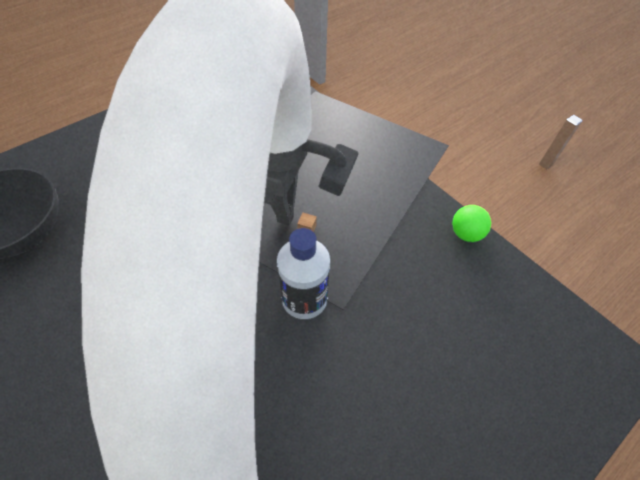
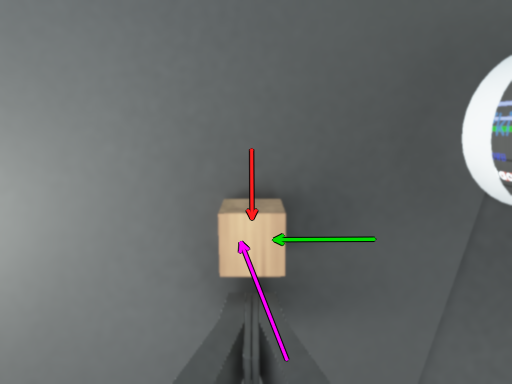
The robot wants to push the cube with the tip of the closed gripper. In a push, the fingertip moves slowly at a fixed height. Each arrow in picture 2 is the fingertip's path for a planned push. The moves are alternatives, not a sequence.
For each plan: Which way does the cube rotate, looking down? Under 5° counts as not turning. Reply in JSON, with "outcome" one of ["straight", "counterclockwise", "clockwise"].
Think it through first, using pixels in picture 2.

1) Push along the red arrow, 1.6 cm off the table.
Center of mass: (252, 235)
Path: (251, 149) to (252, 218)
The line of the push goes through the center of mass.
That leaves almost no lever to turn it.
Answer: {"outcome": "straight"}

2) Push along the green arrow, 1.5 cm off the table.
Center of mass: (252, 235)
Path: (374, 239) to (274, 239)
The line of the push goes through the center of mass.
That leaves almost no lever to turn it.
Answer: {"outcome": "straight"}
